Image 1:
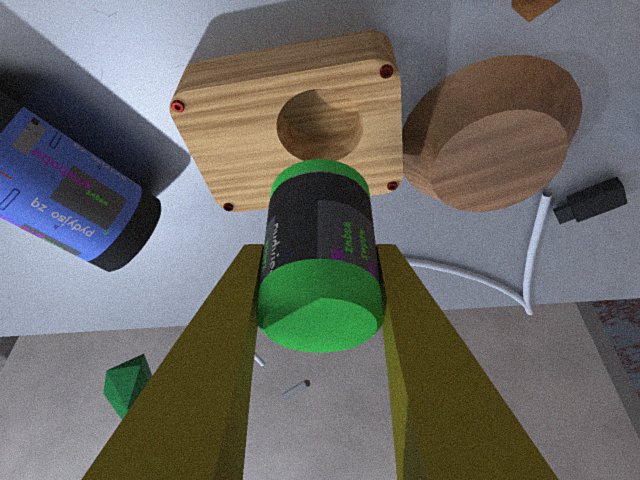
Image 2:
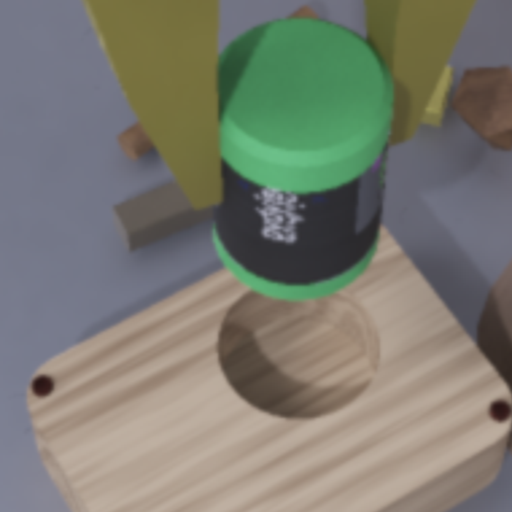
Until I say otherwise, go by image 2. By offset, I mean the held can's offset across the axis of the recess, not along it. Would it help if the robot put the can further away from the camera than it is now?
No
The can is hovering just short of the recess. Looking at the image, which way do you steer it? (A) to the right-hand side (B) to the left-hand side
A
